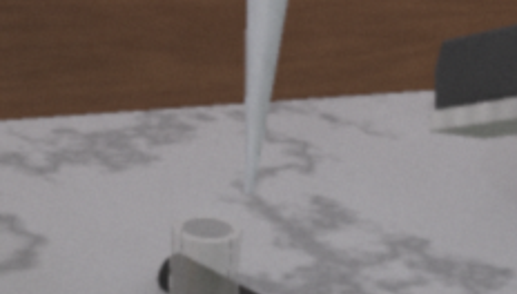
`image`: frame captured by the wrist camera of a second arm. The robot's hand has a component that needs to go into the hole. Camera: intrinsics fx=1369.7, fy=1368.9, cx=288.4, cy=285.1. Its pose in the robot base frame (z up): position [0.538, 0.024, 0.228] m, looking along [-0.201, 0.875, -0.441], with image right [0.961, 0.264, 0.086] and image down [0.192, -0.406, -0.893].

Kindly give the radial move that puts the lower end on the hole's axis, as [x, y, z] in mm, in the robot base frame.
[-8.5, -0.5, 0.0]
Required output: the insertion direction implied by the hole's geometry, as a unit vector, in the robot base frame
[0.00, 0.00, -1.00]
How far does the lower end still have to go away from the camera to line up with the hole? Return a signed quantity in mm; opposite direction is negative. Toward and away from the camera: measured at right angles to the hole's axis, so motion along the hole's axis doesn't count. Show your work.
Lower end at [248, 193], hole at [207, 228]
Gap along the axis ≈ 9.7 mm
Pushed straight in, it lands at [245, 234]
Its miss has a component of 3.6 px towards the camera
Scale that way ≈ 1.88 px/mm
Offset = 3.6 / 1.88 = 1.9 mm
Answer: 1.9
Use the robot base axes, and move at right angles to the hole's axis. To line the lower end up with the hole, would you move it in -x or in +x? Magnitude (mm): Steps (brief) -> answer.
Move right ≈ -8.3 mm, along [0.96, 0.28, 0.00]
Move away from the camera ≈ 1.9 mm, along [-0.28, 0.96, 0.00]
x: -8.3 × 0.96 + 1.9 × -0.28 = -8.5 mm
Answer: -x, 8.5 mm
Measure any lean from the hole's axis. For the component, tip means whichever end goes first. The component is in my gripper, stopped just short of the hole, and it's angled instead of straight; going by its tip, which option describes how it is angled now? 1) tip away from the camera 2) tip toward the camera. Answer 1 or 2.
2
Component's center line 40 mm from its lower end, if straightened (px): [263, 9]
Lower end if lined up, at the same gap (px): [210, 187]
